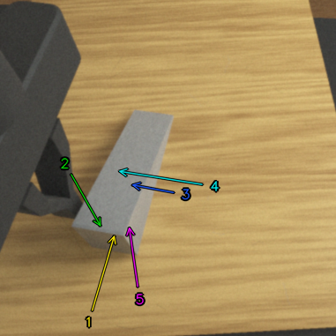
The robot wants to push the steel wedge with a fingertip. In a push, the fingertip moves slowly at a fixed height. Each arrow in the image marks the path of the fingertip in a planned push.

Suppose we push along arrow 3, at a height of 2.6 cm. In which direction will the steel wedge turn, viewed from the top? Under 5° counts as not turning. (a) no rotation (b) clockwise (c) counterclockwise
a
